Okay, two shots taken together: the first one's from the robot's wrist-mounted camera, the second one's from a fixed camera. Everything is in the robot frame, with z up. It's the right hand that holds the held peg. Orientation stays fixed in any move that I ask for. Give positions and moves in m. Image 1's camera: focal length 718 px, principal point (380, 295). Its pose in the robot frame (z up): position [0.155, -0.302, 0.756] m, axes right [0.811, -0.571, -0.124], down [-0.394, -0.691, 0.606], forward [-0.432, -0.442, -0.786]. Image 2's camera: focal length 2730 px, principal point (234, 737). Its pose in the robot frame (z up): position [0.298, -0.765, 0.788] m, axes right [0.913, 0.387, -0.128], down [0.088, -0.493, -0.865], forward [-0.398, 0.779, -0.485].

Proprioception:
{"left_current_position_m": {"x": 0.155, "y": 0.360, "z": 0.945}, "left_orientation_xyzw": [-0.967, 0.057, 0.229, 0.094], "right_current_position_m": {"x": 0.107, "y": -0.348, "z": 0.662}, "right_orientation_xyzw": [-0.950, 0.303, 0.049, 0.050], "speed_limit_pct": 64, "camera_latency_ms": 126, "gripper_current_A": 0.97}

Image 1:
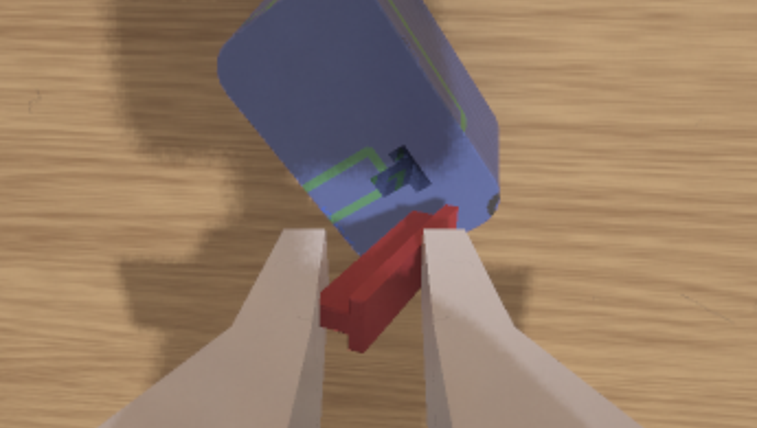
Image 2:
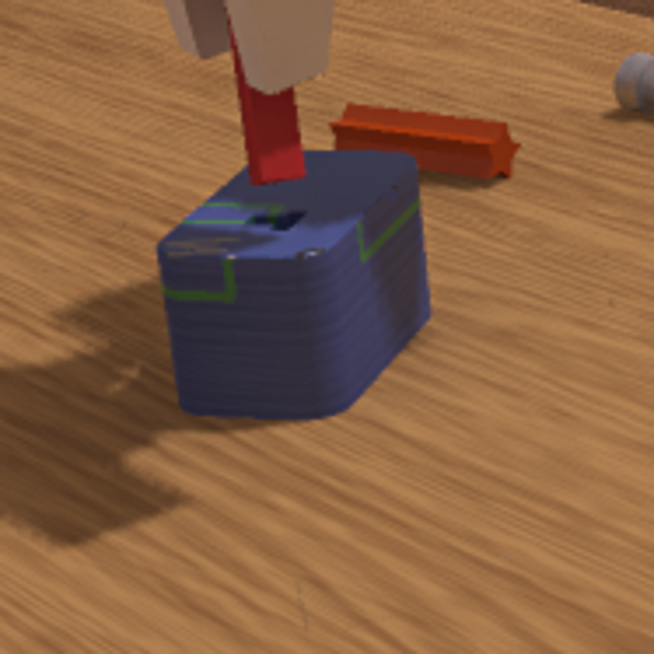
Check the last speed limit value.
64%
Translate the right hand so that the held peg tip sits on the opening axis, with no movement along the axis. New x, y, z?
{"x": 0.103, "y": -0.340, "z": 0.662}
